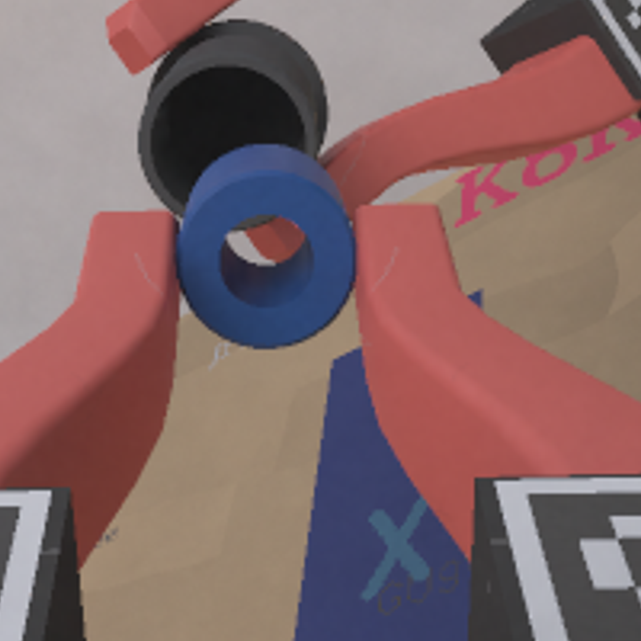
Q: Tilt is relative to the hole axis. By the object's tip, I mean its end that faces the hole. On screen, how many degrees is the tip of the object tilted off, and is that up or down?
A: 1.7°, down
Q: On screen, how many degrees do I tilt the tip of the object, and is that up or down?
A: 1.7°, up
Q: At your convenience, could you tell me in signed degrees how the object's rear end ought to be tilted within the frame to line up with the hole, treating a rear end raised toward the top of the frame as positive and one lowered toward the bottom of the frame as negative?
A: -1.7°
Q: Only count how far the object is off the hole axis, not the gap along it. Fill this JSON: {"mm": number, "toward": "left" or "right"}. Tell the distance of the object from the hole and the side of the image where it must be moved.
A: {"mm": 4, "toward": "left"}
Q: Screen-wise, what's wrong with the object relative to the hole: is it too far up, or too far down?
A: It's too far down on the screen.
